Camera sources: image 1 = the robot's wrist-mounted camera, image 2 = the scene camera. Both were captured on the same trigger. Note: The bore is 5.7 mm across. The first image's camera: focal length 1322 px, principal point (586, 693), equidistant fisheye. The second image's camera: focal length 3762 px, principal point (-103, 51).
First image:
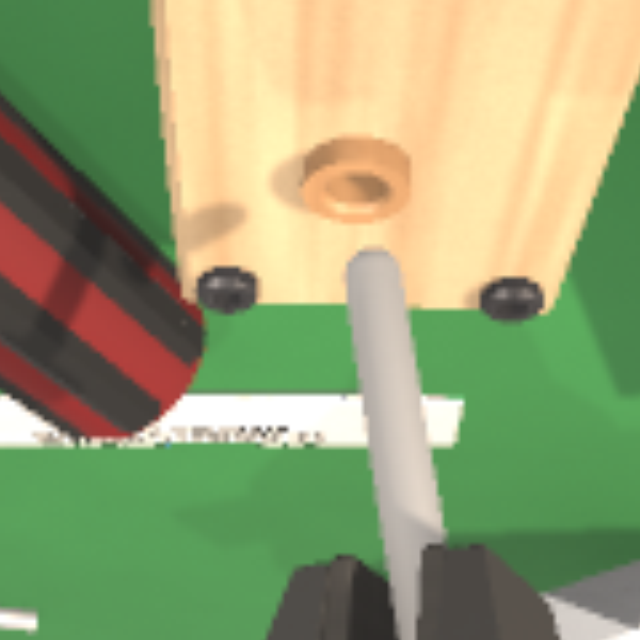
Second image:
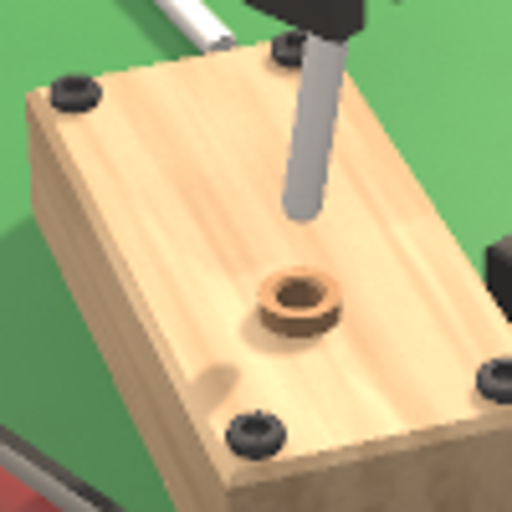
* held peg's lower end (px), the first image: (369, 252)
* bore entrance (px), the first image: (356, 193)
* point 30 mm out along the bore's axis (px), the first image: (348, 486)
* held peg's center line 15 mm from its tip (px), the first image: (392, 400)
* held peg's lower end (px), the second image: (299, 218)
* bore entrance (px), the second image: (299, 292)
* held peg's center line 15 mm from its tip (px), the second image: (316, 114)
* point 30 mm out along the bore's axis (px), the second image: (296, 88)
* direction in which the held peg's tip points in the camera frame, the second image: [-0.07, 0.85, 0.52]
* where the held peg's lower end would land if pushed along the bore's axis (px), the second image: (300, 275)
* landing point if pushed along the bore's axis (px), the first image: (371, 174)
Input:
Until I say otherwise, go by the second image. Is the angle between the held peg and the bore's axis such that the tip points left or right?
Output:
left
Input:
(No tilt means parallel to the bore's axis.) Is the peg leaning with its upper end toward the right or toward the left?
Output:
Its upper end is leaning toward the right.
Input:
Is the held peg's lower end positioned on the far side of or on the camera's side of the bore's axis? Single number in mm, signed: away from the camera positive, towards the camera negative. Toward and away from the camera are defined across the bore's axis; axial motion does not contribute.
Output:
3
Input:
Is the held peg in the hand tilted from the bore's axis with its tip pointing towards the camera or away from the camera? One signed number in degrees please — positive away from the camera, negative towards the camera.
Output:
-3
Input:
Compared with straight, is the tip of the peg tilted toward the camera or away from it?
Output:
The tip is tilted 3° toward the camera.
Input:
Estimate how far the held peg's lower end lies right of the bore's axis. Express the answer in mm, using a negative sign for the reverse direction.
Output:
0
